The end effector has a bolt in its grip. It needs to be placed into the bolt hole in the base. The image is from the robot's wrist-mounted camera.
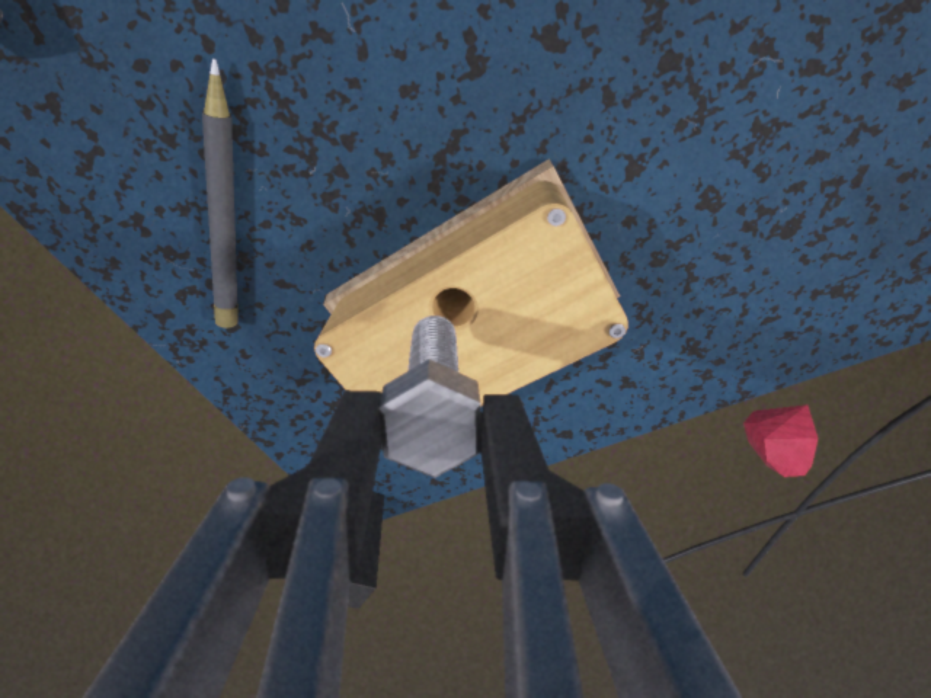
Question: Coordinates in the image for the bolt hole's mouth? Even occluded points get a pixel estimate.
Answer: (453, 309)

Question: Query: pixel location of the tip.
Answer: (434, 335)

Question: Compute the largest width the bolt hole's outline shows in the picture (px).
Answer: 43 px

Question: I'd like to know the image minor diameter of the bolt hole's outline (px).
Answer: 38 px

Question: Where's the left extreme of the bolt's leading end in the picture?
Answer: (414, 332)

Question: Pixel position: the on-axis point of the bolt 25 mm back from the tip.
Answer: (433, 365)

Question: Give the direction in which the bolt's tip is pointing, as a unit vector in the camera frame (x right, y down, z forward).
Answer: [-0.04, -0.41, 0.91]

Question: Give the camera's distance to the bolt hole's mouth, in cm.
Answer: 20.6 cm

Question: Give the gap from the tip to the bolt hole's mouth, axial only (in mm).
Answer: 22.1 mm

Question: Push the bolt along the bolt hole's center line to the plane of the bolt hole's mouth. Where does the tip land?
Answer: (439, 308)

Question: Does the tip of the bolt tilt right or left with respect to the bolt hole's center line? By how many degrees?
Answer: left, 3 degrees

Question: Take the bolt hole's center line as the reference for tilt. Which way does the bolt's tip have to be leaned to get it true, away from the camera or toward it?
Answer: Toward

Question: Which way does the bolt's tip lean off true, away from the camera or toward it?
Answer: Away
